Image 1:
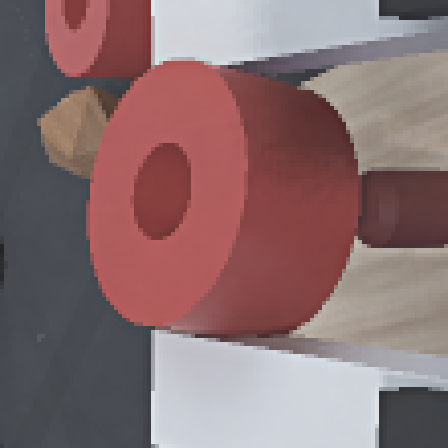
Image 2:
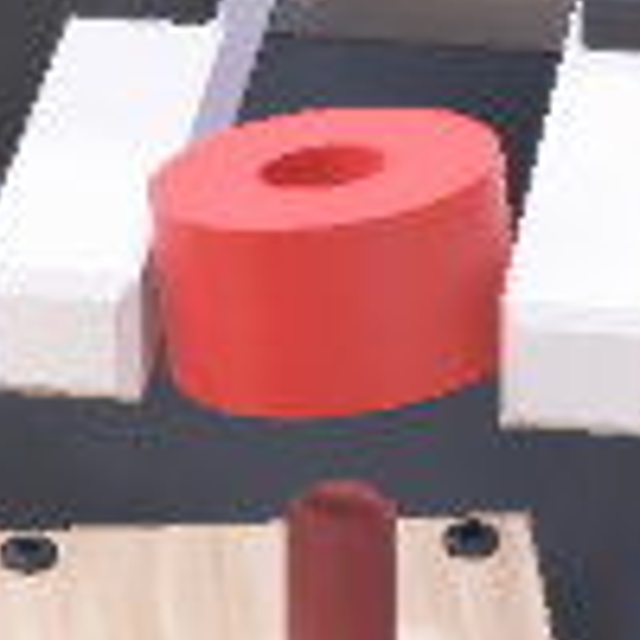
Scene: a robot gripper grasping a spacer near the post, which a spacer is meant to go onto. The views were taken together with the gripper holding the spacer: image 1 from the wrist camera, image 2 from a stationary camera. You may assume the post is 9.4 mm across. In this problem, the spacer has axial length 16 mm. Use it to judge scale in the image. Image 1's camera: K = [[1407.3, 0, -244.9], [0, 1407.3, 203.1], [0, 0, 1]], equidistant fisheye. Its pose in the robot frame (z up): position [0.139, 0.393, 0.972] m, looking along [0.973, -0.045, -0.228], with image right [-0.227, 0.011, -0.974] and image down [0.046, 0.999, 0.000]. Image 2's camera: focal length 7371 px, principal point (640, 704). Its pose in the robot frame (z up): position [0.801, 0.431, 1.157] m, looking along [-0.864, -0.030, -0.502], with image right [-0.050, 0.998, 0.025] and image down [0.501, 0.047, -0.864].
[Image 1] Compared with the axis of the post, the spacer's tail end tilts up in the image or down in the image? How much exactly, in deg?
up, 8°
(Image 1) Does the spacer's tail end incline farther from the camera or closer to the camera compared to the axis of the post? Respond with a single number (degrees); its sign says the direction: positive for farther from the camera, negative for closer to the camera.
-6
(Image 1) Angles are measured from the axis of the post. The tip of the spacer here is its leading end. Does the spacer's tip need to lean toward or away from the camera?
It needs to lean toward the camera.
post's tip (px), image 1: (363, 208)
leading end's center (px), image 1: (274, 212)
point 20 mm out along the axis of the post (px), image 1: (222, 209)
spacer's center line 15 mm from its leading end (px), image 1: (169, 192)
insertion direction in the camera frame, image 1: [0.97, 0.00, 0.23]
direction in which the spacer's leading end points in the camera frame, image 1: [0.93, 0.14, 0.33]
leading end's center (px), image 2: (347, 354)
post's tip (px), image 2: (341, 498)
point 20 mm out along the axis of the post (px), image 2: (342, 280)
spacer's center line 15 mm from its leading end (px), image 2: (324, 179)
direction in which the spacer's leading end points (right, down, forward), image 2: [0.11, 0.91, 0.39]
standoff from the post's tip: 13.2 mm
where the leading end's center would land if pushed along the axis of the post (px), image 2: (346, 496)
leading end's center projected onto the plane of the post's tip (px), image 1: (365, 211)
